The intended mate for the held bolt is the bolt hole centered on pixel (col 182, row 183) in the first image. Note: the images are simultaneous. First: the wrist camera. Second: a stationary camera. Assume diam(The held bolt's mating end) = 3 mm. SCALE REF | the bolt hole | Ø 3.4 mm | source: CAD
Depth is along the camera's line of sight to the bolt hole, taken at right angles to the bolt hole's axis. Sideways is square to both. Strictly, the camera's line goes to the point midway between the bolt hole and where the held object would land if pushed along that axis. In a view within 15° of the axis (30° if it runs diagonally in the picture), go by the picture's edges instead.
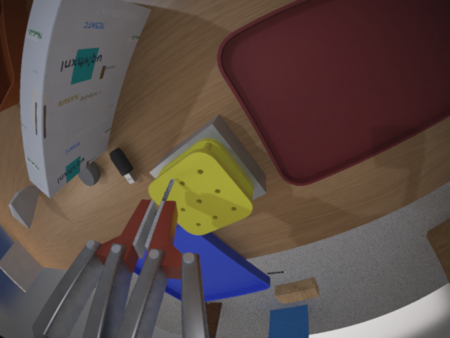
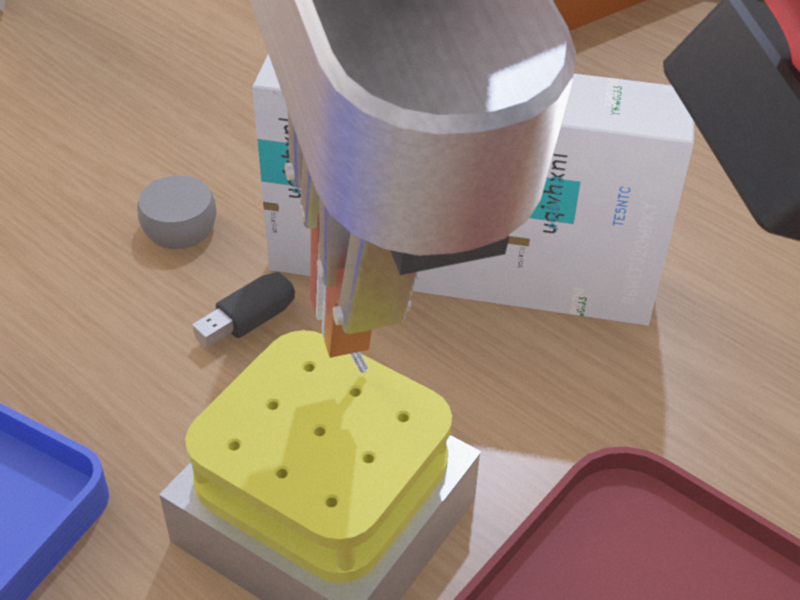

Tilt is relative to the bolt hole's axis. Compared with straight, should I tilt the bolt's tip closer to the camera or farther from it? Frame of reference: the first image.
Farther from the camera.
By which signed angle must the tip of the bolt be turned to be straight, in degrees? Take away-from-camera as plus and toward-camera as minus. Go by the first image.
+17°
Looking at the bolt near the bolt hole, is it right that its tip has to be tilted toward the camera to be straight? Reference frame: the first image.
No
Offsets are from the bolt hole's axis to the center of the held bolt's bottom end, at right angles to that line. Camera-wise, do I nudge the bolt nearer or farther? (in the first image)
farther
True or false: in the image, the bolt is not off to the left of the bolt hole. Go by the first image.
False
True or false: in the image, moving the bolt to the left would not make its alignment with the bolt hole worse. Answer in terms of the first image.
False
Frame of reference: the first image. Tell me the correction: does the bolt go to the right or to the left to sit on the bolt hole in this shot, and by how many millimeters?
To the right, 7 millimeters
